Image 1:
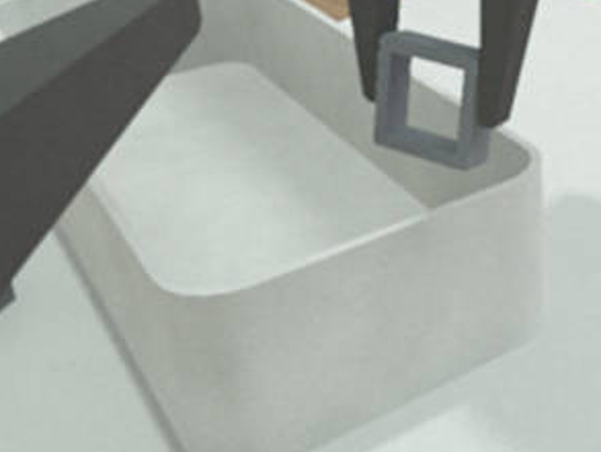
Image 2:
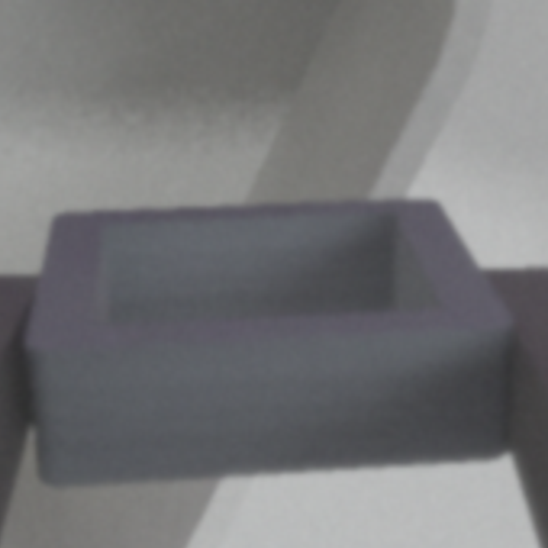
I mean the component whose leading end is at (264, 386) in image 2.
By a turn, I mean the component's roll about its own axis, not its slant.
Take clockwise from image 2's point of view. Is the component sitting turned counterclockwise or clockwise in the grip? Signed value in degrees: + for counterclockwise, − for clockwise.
3.4
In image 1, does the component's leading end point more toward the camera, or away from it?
Toward
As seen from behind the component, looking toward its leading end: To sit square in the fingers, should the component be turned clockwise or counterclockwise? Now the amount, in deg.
Clockwise, 3.4°
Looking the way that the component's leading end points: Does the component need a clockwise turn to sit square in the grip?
Yes
